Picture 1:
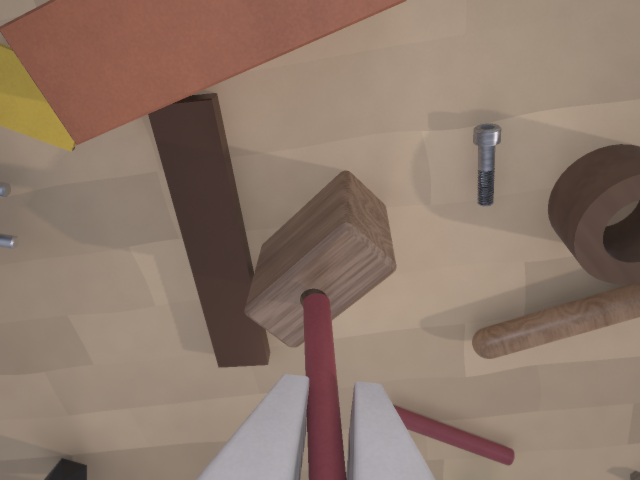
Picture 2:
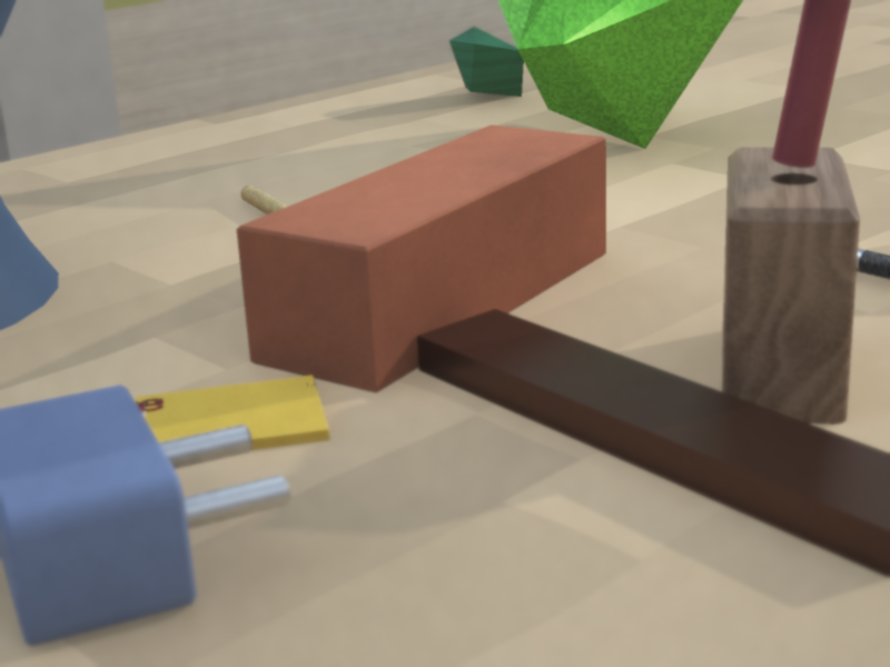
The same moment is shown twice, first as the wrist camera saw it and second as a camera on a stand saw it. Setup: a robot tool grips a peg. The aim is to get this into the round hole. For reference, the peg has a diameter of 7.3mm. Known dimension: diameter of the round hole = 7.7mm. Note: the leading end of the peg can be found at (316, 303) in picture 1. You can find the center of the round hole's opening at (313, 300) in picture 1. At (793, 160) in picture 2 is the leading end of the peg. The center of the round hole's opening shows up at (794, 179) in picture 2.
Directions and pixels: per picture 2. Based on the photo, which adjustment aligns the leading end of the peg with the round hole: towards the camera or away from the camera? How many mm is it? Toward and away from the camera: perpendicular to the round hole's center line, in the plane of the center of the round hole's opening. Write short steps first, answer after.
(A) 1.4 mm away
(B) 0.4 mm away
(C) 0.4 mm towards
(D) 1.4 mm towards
Picture 2: tip at (793, 160), round hole at (794, 179)
Picture 1: tip at (316, 303), round hole at (313, 300)
Let g be the gap along the axis, d the offset away from picture 2's camera, and s the offset to the right in picture 2
s ≈ -0.2 mm
In picture 2 it looks 3.1 mm out along the axis: 0.96 g + 0.27 d = 3.1
In picture 1 it looks 0.8 mm out along the axis: 0.6 g - 0.58 d + 0.55 s = 0.8
Solving: g = 2.8 mm, d = 1.4 mm
Answer: D
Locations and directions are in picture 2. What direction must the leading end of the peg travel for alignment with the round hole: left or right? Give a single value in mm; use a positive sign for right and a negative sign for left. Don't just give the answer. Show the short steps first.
Tip at (793, 160), round hole at (794, 179)
Gap along the axis ≈ 2.8 mm
Pushed straight in, it lands at (792, 176)
Its miss has a component of 1.4 px left
Scale that way ≈ 6.09 px/mm
Offset = 1.4 / 6.09 = 0.2 mm
Answer: 0.2
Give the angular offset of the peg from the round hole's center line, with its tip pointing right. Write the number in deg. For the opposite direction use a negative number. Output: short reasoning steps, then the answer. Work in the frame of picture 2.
Tip at (793, 160)
20 mm back along its center line: (818, 43)
If it were straight, that would be at (799, 41)
The difference has a component of 19.3 px right
At about 6.33 px/mm, that's 19.3 / 6.33 = 3.0 mm
Its tail end leans asin(3.0 / 20) = 9° that way, so its tip points left
Answer: -9
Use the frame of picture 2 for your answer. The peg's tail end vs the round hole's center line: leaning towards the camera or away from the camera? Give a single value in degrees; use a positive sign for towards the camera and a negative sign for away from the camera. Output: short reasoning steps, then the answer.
If it were straight, the peg would be seen about 75° from end-on
It's seen about 74° from end-on
Its tail end leans 75 - 74 = 1° towards the camera, so its tip points away from the camera
Answer: 1
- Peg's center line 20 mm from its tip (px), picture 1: (320, 362)
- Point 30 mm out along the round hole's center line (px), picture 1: (307, 380)
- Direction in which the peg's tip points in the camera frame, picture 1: [-0.05, -0.61, 0.79]
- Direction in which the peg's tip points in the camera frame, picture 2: [-0.09, 0.90, 0.42]
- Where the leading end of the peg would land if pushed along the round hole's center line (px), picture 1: (316, 296)
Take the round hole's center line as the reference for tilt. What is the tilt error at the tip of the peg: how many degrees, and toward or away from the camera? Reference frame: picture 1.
7° toward the camera
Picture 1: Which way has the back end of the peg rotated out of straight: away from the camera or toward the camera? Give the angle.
Away from the camera, 7°
